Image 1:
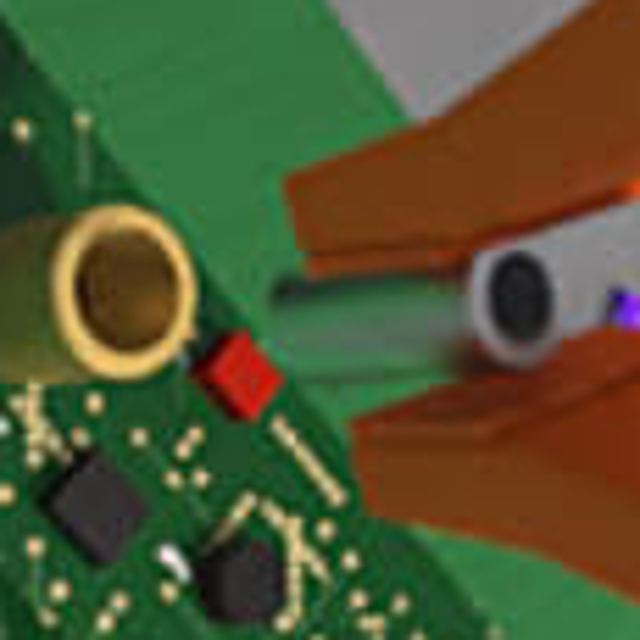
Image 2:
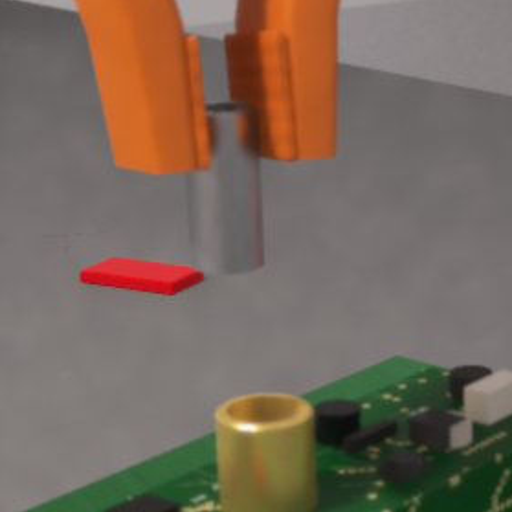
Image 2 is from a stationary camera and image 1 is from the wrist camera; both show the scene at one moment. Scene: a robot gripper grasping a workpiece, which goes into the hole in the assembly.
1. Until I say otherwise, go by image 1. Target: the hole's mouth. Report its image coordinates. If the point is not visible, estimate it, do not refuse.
(128, 290)
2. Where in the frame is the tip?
(318, 320)
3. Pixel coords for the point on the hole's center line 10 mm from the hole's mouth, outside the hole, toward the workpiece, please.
(200, 280)
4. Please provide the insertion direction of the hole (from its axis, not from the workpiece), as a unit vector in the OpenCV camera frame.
[-0.70, 0.10, 0.71]
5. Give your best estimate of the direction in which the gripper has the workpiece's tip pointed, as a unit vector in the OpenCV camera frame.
[-0.70, 0.10, 0.71]
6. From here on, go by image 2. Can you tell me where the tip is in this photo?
(228, 264)
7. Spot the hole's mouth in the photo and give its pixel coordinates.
(264, 409)
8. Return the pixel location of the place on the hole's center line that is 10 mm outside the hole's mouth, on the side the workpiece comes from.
(261, 343)
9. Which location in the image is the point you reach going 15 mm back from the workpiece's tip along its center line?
(222, 157)
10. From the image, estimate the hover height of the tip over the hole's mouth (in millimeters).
22.4
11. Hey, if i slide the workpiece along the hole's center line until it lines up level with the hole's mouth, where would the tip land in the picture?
(236, 415)
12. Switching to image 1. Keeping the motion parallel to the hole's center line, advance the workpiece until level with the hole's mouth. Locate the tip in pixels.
(145, 339)
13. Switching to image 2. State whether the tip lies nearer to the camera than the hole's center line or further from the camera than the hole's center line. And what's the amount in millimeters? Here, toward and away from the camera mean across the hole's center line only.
1.7 mm nearer
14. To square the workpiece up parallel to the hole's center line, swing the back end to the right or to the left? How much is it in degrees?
0°
